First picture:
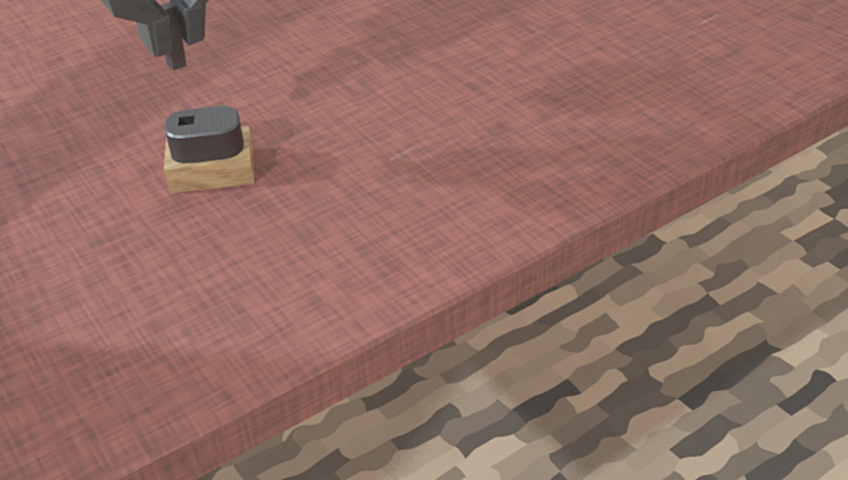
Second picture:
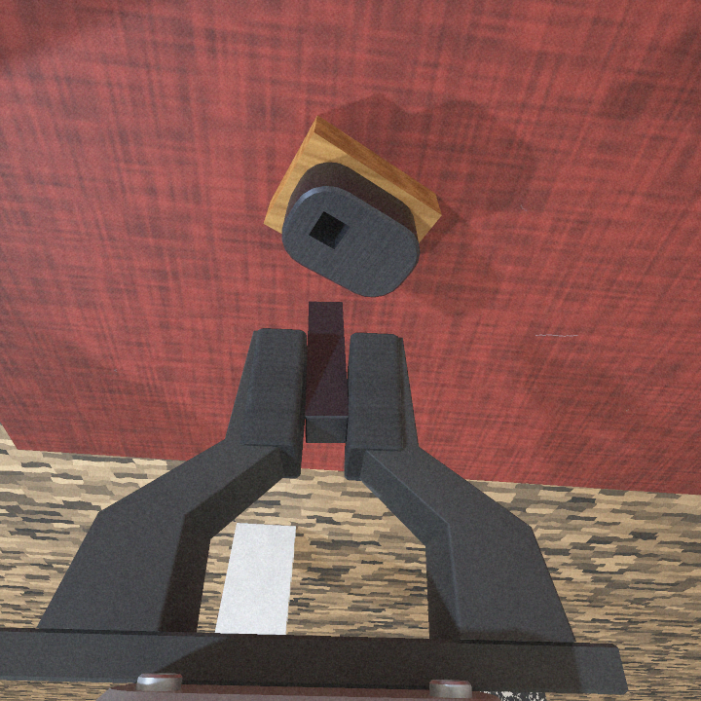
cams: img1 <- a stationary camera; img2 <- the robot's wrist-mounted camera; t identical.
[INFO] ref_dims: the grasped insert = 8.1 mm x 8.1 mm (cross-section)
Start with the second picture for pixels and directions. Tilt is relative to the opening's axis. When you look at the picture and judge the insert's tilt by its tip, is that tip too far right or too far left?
The tip is too far left.

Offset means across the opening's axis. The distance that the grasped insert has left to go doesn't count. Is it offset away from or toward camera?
Away

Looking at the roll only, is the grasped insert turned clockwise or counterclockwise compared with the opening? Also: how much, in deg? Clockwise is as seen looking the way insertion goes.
Counterclockwise, 29 deg
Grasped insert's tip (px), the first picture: (176, 65)
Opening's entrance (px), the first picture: (186, 120)
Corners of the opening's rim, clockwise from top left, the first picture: (178, 117), (194, 115), (194, 124), (178, 125)
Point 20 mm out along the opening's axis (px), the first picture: (179, 91)
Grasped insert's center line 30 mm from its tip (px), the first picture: (168, 16)
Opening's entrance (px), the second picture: (329, 230)
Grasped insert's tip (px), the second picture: (325, 314)
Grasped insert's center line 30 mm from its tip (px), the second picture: (326, 406)
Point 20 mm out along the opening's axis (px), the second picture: (326, 266)
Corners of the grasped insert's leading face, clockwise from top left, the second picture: (308, 300), (342, 301), (341, 327), (309, 326)
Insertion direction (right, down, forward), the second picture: [0.01, -0.67, 0.74]
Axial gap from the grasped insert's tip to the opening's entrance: 37.6 mm
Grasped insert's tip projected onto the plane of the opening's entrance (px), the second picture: (331, 238)
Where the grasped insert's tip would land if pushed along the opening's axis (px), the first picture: (189, 122)
